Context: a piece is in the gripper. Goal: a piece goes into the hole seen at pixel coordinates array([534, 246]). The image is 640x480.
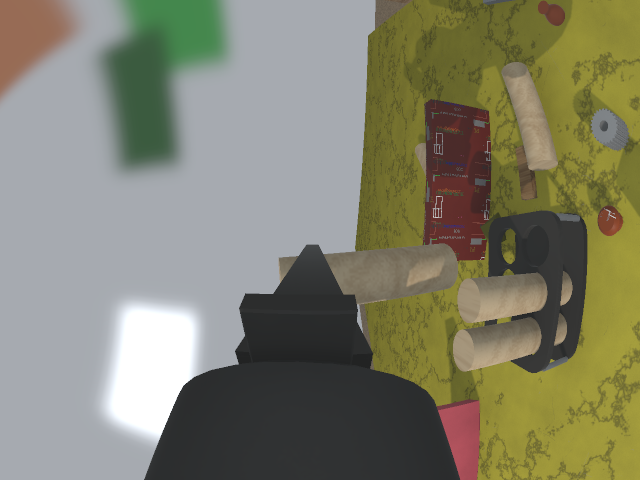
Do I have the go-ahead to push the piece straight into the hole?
Not yet. Swing the piece's rear end 5 deg up in the image and 11 deg farther from the camera, pivoting on its leading end. Shift the piece 12.3 mm up in the image and 6.2 mm closer to the camera. Then slide it straight in.
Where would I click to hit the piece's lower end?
[443, 266]
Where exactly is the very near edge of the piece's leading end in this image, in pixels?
[458, 266]
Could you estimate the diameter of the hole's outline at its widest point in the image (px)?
42
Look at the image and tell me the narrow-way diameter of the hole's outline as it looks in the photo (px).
28
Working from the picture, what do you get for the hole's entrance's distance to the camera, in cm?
22.5 cm
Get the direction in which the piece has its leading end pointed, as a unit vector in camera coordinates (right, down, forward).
[0.98, -0.07, 0.19]
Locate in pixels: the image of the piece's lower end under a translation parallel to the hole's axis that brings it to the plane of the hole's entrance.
[529, 262]
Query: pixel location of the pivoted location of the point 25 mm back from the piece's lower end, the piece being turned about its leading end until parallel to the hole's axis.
[409, 267]
